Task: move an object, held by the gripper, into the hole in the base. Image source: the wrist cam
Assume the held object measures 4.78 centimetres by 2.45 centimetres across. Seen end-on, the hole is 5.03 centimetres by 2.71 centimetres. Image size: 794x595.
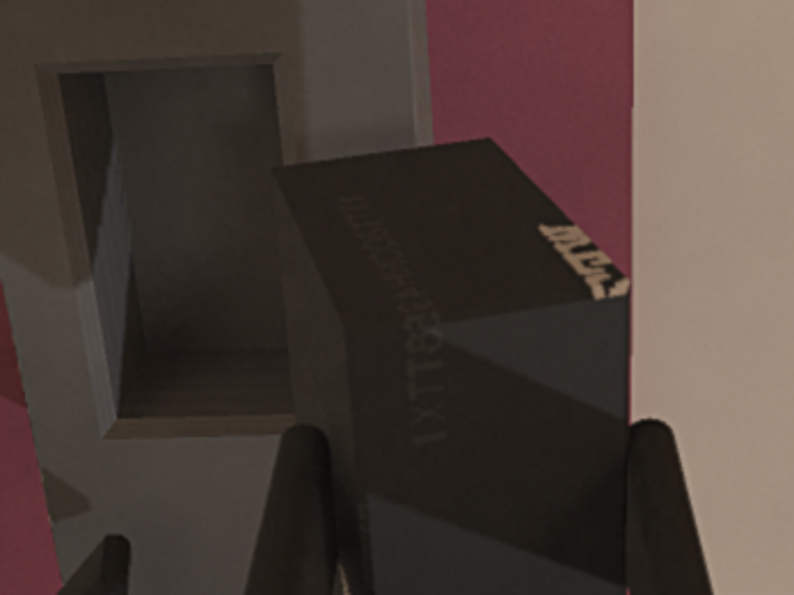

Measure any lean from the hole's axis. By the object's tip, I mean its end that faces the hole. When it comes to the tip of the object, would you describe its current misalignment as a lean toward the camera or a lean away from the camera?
Away

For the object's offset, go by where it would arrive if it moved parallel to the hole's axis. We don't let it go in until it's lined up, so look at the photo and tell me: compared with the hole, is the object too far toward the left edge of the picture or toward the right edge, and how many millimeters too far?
Toward the right edge, 27.1 mm

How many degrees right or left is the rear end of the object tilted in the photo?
16° right.

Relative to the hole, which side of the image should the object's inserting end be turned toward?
Right
